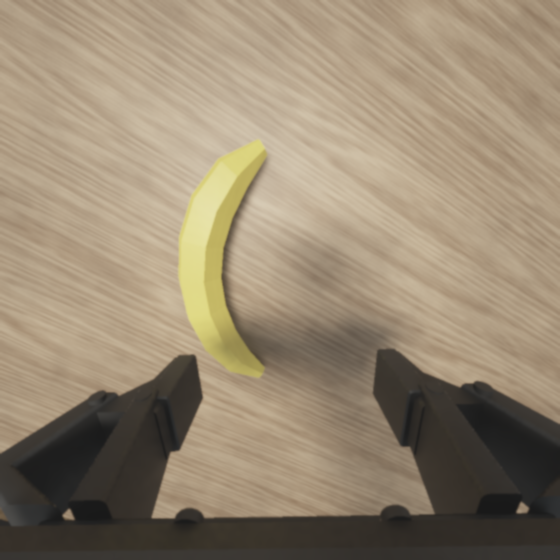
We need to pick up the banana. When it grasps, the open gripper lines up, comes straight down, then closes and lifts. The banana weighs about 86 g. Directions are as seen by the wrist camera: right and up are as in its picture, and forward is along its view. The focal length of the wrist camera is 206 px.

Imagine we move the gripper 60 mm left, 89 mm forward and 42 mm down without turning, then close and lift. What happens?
A finger hits the banana on the way in.

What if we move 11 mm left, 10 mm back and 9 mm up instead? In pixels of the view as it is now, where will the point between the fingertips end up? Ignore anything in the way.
(259, 363)

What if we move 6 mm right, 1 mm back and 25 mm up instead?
(299, 319)

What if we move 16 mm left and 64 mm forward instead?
(262, 335)

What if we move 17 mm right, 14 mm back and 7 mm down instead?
(332, 409)
